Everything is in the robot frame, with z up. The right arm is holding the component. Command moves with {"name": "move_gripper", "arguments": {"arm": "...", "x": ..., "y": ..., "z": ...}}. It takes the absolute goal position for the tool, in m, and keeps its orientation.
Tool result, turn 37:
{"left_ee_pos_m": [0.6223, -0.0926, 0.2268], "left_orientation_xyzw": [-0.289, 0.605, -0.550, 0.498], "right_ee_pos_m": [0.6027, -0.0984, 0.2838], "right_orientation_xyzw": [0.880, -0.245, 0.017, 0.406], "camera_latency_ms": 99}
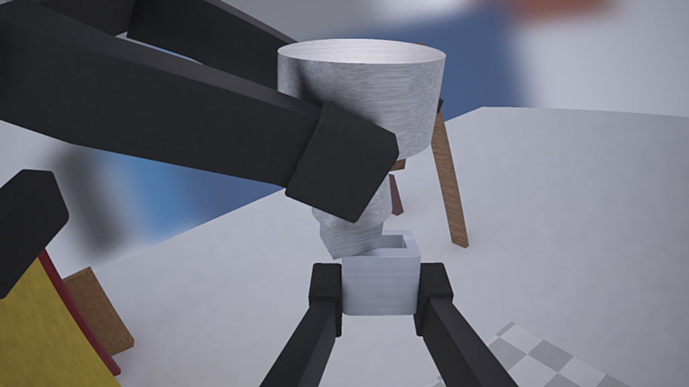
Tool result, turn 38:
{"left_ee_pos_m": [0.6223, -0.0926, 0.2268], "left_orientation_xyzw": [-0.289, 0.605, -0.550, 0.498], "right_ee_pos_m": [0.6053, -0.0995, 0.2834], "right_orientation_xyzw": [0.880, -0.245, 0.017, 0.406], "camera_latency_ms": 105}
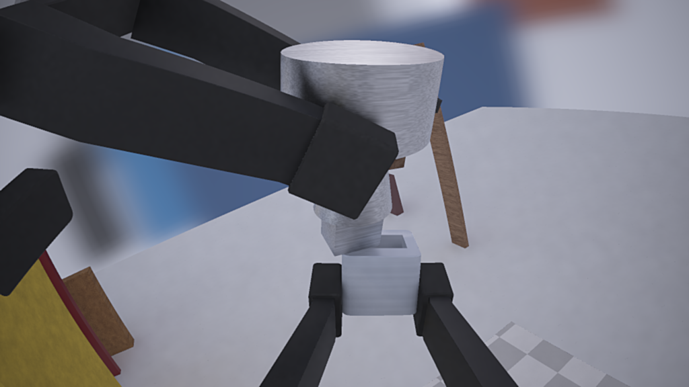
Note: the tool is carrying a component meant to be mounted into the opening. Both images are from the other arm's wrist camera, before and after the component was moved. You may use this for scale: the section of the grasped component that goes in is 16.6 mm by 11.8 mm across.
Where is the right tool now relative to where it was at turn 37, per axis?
[0.0026, -0.0011, -0.0004]

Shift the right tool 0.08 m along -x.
{"name": "move_gripper", "arguments": {"arm": "right", "x": 0.5253, "y": -0.0995, "z": 0.2834}}
